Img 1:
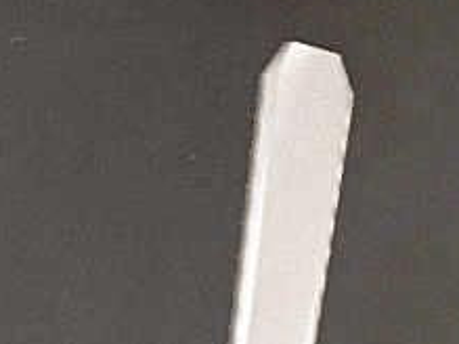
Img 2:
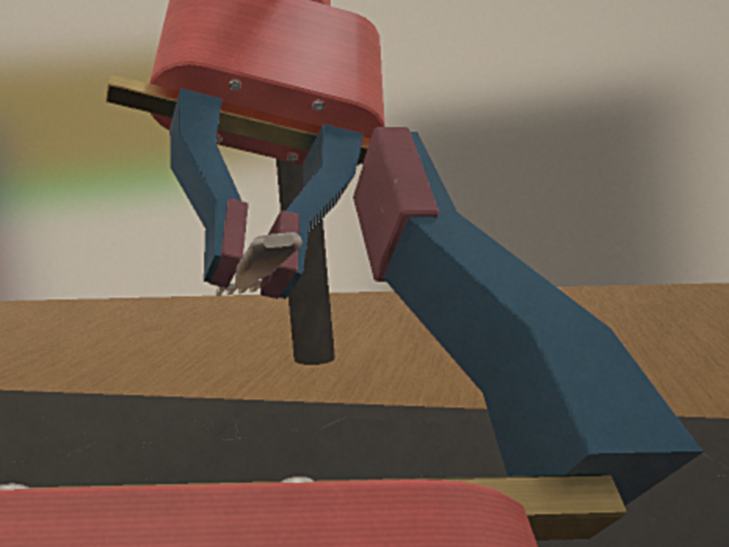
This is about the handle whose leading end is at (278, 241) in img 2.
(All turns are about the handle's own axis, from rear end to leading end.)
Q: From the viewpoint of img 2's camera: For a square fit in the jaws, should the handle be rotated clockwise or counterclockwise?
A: Clockwise

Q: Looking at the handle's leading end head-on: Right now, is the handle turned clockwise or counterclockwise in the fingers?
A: Counterclockwise
